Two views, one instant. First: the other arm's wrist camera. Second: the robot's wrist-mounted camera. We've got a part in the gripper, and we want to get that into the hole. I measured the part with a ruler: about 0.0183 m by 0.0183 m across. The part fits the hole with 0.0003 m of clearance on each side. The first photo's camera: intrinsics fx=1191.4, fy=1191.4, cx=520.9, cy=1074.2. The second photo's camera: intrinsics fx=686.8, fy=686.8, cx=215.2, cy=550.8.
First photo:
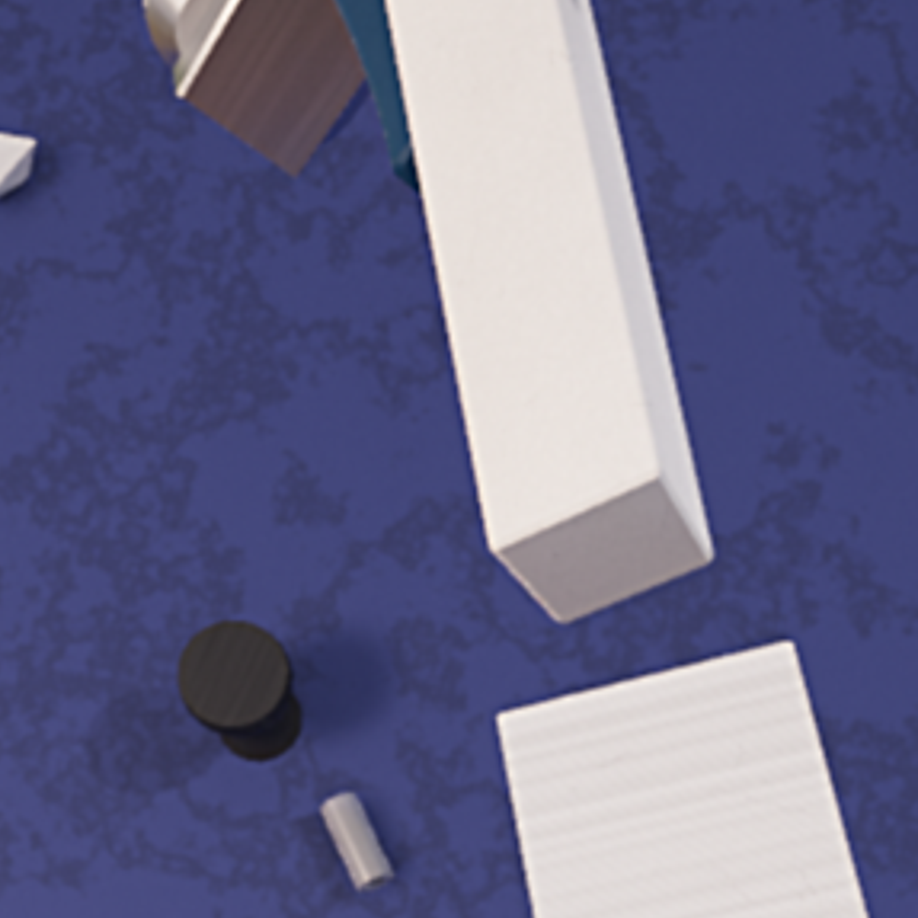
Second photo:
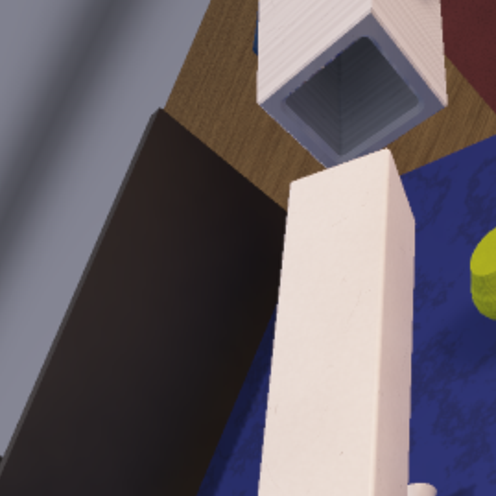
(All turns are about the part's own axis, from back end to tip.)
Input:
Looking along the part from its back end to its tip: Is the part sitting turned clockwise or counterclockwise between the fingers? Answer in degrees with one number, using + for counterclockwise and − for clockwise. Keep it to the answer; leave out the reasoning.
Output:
+20

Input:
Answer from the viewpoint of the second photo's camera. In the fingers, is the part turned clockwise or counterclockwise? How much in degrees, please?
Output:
Counterclockwise, 20°

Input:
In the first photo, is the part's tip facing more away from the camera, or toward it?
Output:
Toward
